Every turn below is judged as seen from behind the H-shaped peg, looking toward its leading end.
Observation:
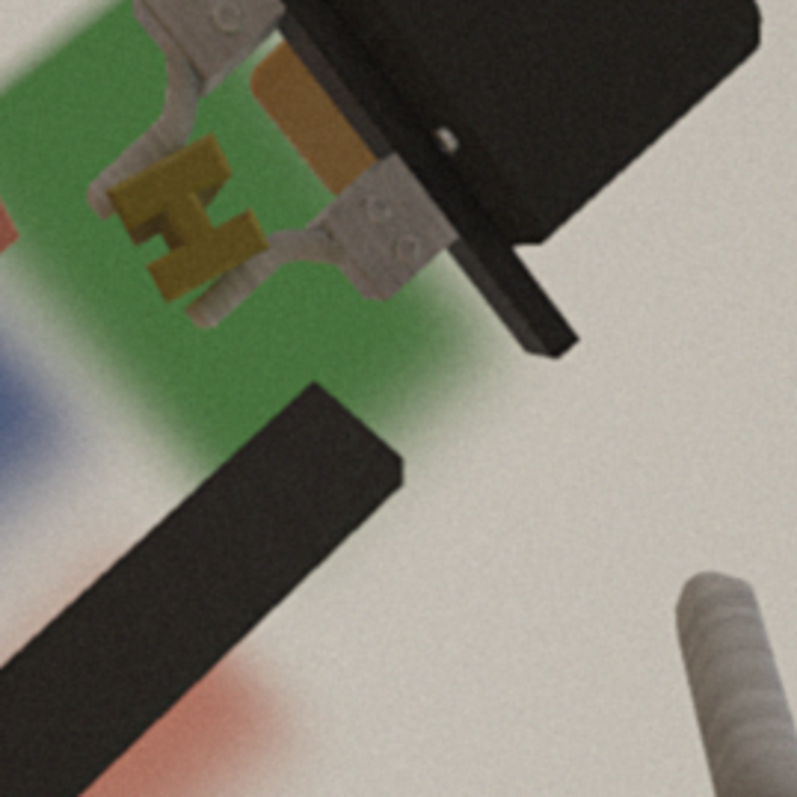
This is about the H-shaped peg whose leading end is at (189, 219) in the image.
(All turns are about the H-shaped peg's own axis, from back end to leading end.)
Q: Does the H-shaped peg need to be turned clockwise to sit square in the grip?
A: yes
